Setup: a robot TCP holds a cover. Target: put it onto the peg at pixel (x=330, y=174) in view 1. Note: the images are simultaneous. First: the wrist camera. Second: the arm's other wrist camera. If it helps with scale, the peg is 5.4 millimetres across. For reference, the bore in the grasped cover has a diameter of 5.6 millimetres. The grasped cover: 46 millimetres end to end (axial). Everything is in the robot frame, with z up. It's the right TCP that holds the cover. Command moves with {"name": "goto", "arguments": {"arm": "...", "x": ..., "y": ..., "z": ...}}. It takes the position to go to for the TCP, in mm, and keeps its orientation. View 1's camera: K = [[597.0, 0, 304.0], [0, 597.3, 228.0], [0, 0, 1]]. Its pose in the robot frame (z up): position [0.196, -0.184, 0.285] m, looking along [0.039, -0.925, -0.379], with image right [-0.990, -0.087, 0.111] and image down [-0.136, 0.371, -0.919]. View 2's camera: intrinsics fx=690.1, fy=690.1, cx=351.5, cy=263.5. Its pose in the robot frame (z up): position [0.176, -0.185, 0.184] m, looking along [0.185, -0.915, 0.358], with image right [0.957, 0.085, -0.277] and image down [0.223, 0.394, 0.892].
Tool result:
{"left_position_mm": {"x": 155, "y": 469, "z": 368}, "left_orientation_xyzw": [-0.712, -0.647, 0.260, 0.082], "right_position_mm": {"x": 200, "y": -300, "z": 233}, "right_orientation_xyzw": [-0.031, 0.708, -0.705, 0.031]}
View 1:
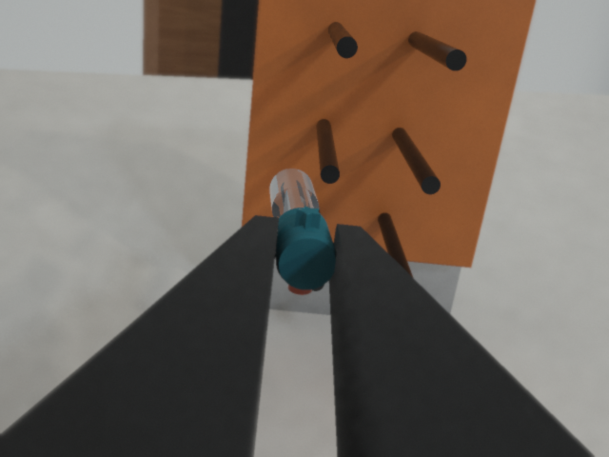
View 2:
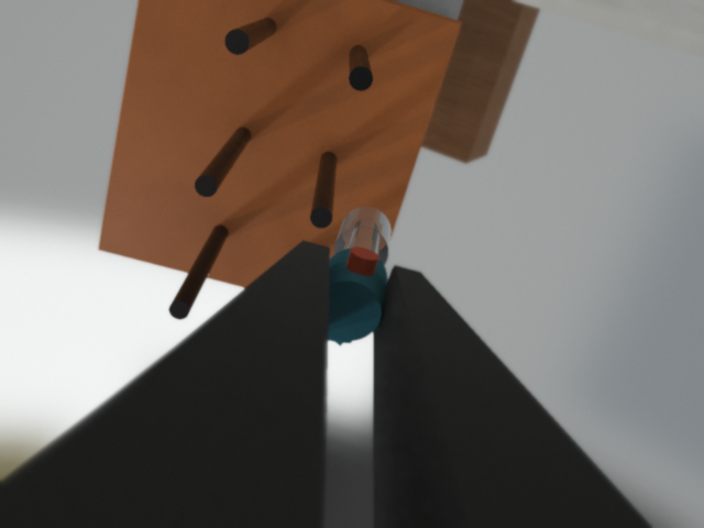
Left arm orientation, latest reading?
[-0.712, -0.647, 0.260, 0.082]

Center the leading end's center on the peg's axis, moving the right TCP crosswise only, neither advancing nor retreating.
{"name": "goto", "arguments": {"arm": "right", "x": 190, "y": -301, "z": 236}}
